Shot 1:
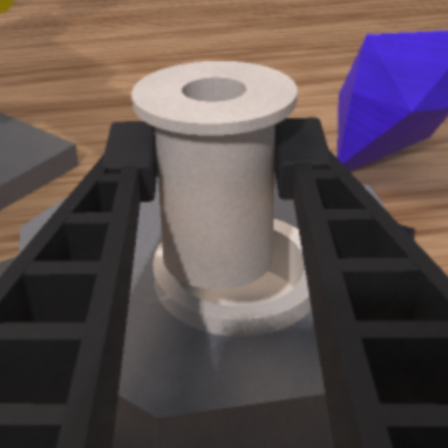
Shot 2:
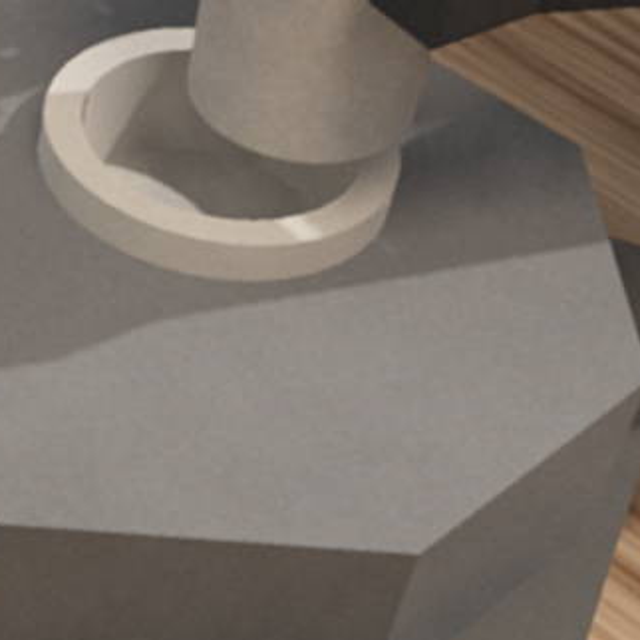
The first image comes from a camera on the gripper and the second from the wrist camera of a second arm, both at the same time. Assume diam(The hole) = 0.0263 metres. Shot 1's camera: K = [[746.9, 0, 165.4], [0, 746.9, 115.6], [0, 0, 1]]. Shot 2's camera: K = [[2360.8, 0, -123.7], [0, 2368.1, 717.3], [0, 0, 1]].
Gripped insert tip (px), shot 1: x=217, y=255
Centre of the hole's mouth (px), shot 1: x=236, y=260
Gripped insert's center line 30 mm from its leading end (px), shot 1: x=214, y=109
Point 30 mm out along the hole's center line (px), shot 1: x=235, y=126
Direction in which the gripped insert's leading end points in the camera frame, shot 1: [0.05, 0.91, 0.41]
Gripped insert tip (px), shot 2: x=301, y=90
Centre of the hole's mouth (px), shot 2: x=222, y=131
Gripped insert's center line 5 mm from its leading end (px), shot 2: x=311, y=43
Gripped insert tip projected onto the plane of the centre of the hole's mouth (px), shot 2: x=288, y=139
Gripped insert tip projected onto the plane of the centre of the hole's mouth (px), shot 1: x=218, y=277

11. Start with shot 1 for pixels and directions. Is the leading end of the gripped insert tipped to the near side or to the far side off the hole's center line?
Near side

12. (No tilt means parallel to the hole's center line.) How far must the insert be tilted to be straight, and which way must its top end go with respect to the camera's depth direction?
3 degrees, top end toward the camera

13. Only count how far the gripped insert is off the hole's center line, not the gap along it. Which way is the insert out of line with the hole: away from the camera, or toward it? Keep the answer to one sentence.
It is out of line toward the camera.

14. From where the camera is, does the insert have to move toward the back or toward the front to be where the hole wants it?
back

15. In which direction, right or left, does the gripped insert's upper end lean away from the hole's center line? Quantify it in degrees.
0 degrees
